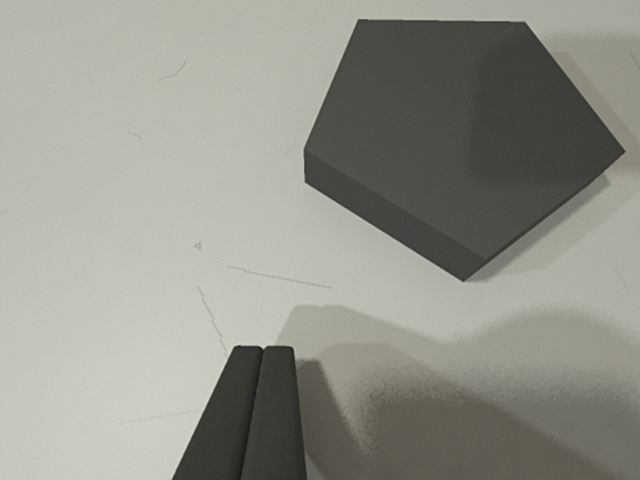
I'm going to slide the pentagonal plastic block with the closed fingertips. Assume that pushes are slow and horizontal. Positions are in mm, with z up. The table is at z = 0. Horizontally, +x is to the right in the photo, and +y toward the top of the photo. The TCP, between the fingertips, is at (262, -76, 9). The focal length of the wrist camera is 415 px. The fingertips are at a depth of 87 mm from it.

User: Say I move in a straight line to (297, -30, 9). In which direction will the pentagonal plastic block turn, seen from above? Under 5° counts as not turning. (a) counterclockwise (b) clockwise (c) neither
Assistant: c
